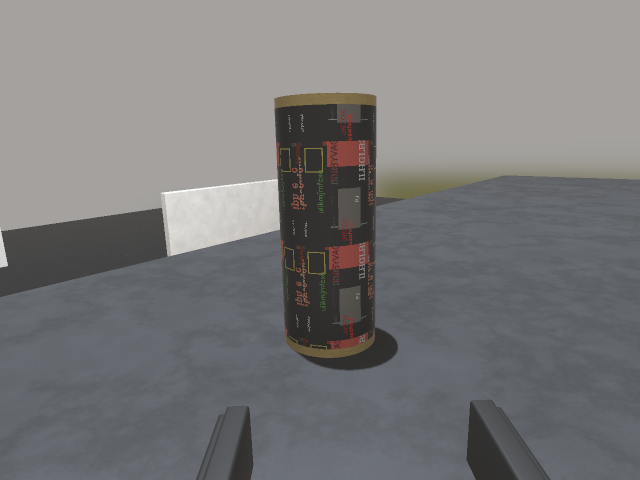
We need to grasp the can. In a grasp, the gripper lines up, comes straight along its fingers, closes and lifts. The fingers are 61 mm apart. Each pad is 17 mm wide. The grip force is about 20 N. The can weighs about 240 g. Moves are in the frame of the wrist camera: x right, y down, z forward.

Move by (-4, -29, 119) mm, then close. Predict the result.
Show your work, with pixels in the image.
Open fingertips: (279, 287) and (387, 284)
Their height above the table: 33 mm
Way in: clear.
The fingers overlap it by 22 mm from their tips.
Width at the pads: 51 mm
Once gripped, the pads press on it about 15° from head-on.
Weight: about 240 g
Center of mass: (327, 224)
The pads can hold that.
Answer: It's held firmly, and lifts cleanly.
